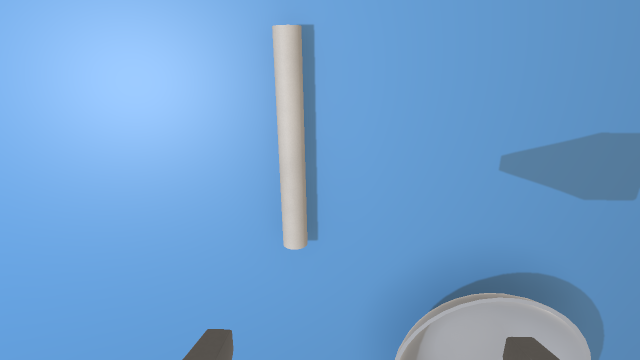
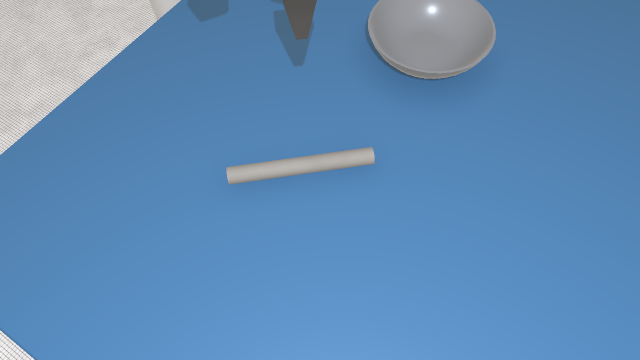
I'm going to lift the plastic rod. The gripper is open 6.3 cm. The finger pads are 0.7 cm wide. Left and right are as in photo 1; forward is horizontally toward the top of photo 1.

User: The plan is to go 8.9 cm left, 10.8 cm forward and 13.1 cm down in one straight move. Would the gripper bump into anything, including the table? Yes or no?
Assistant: No
